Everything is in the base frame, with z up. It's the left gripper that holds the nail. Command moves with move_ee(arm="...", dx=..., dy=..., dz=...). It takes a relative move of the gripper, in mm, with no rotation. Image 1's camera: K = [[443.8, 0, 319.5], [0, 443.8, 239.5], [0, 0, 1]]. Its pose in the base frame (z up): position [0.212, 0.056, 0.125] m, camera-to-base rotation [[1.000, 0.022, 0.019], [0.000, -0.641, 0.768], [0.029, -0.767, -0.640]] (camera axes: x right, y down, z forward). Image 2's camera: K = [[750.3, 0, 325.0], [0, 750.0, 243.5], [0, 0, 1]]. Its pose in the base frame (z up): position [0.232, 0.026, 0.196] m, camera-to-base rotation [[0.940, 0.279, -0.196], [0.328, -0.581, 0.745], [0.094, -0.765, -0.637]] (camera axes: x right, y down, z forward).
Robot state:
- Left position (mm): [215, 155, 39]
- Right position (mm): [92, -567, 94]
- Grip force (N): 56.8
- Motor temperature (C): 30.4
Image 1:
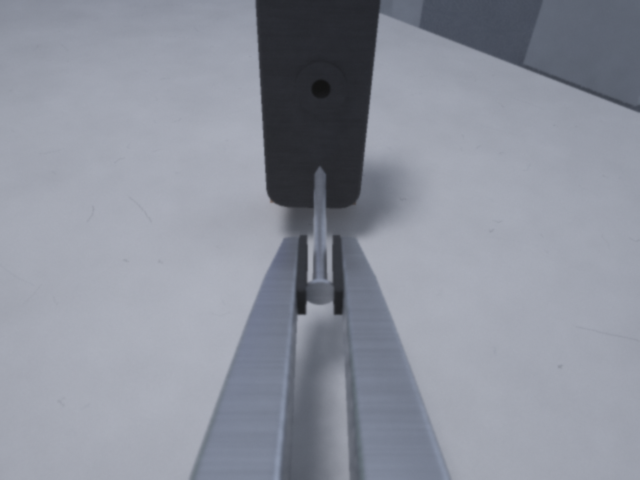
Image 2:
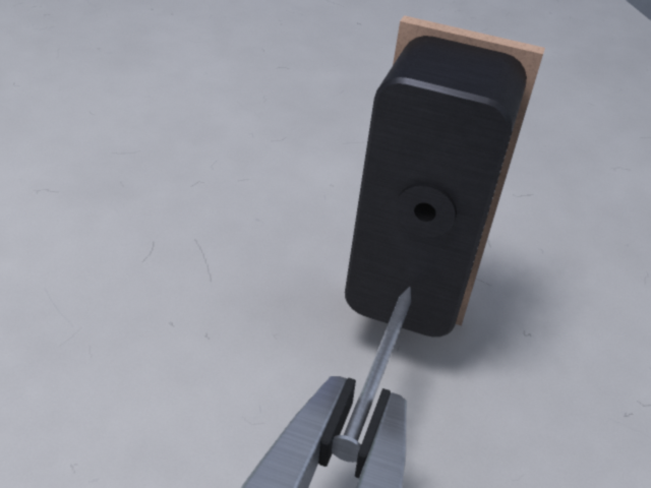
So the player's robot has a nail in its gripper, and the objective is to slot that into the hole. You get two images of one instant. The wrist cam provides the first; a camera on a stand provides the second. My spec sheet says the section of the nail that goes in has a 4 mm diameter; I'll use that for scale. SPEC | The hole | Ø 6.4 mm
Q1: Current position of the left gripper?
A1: [215, 155, 39]

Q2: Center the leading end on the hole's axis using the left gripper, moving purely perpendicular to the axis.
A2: move_ee(arm="left", dx=-1, dy=0, dz=29)
